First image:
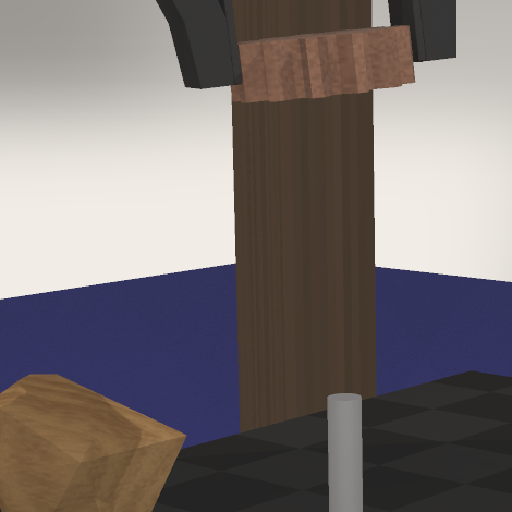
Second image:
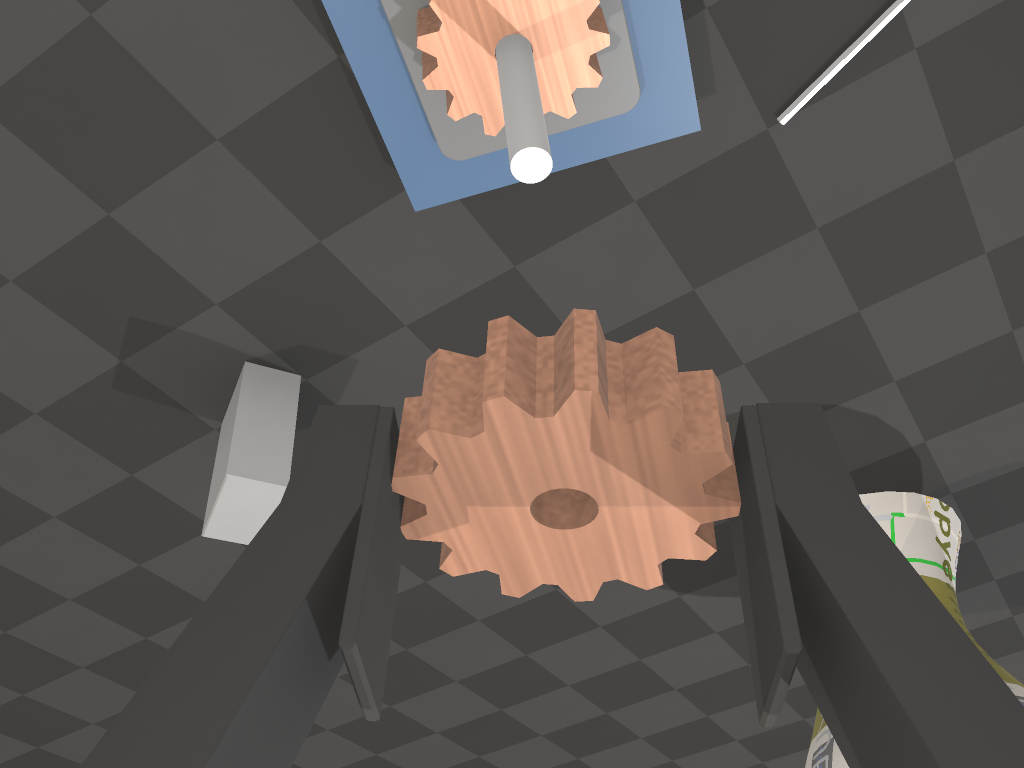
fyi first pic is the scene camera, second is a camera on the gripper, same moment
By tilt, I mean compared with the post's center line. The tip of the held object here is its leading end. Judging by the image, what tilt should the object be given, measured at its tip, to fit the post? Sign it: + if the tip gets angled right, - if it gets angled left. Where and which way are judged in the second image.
-6°
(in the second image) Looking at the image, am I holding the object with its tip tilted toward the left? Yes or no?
No
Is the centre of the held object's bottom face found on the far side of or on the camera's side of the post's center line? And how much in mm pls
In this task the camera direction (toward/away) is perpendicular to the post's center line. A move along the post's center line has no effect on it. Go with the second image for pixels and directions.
camera's side, 7.0 mm
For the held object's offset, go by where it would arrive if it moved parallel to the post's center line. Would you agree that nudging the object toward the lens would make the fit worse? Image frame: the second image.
Yes
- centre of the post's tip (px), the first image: x=344, y=397
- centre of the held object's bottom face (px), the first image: x=324, y=91
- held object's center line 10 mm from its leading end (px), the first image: x=319, y=52
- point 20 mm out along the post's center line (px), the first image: x=343, y=321
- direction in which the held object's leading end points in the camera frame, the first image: [0.10, 0.98, 0.19]
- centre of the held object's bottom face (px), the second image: x=564, y=429
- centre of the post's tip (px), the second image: x=531, y=165
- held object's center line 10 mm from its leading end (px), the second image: x=564, y=483
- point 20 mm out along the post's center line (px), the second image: x=540, y=223
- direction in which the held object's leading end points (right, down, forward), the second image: [0.03, -0.72, 0.69]
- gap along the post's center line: 79.2 mm
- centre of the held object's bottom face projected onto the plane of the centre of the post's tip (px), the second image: x=520, y=137
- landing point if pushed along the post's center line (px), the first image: x=329, y=392
